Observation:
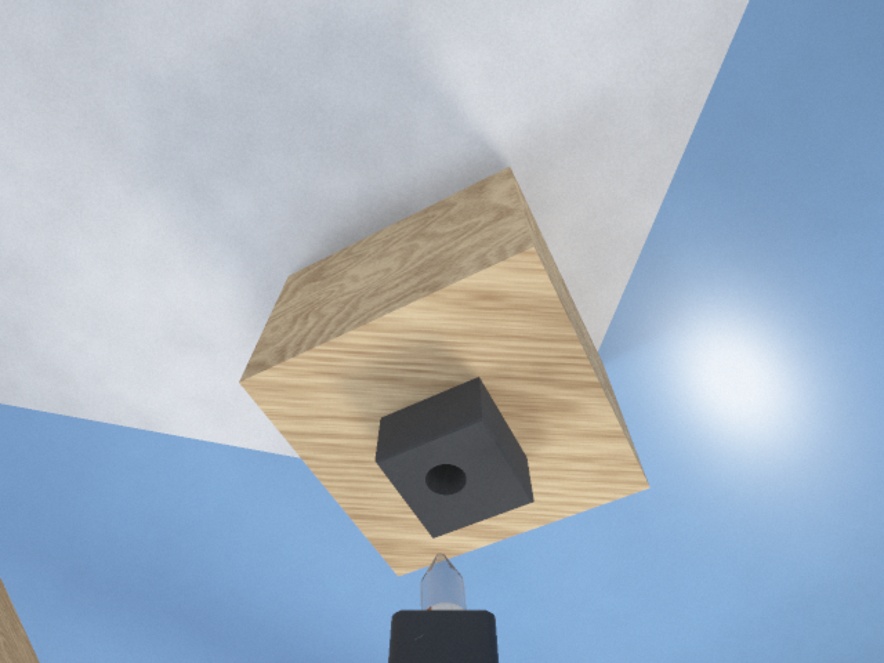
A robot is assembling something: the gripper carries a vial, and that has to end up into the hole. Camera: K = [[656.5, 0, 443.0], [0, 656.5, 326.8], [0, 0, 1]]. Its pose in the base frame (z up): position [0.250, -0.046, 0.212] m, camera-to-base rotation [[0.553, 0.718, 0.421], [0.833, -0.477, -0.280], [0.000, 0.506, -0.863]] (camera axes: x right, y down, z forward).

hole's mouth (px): (446, 479)
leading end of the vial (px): (440, 557)
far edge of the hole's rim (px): (446, 495)
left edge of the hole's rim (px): (425, 479)
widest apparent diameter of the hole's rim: 42 px
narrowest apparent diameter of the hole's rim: 31 px
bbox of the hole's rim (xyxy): [425, 464, 466, 494]
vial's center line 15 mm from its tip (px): (443, 607)
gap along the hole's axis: 25 mm
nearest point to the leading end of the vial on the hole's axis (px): (446, 556)
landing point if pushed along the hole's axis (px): (440, 480)

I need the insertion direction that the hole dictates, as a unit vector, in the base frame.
[0.00, 0.00, -1.00]

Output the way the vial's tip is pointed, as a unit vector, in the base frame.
[0.10, -0.13, -0.99]

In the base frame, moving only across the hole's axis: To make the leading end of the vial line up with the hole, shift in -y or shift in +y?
+y

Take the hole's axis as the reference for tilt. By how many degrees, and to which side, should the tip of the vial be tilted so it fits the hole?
2.8° to the right

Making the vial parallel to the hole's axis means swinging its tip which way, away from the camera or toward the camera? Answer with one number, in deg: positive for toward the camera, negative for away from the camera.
8.8
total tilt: 9.2°
